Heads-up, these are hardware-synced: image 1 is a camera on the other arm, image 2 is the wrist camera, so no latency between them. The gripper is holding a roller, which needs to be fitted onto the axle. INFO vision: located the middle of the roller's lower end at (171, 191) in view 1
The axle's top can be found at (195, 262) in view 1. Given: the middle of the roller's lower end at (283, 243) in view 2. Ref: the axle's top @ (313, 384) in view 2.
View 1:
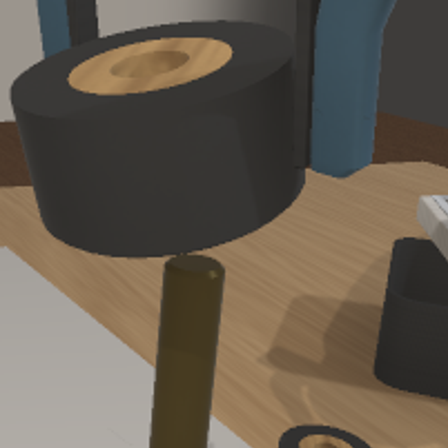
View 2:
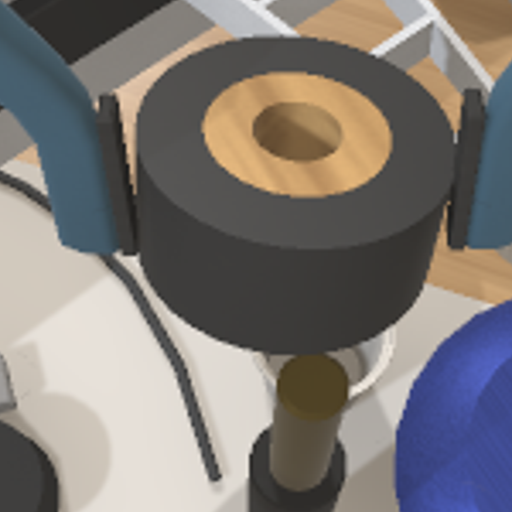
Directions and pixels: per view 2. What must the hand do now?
Tilt the roller's upper end 17° toward the viewer, pivoting on its leading end. Shift the roller 6.2 mm to the right and 12.6 mm toward the viewer. Then push it straight on.
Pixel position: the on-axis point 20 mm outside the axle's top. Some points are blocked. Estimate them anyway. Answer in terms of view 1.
(206, 138)
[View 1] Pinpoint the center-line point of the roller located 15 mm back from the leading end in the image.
(153, 89)
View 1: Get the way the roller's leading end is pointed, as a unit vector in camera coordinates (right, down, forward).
[0.17, 0.87, 0.46]
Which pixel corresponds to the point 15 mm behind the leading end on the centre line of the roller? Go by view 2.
(294, 153)
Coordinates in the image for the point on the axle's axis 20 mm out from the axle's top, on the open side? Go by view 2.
(324, 327)
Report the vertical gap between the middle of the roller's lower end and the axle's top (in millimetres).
14.7 mm
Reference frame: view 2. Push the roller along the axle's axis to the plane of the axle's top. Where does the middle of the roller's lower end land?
(279, 290)
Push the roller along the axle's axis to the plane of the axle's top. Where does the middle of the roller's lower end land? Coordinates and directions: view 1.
(163, 290)
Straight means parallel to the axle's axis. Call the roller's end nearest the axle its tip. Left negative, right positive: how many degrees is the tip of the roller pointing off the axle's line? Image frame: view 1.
13°
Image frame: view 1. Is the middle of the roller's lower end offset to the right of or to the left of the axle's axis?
left
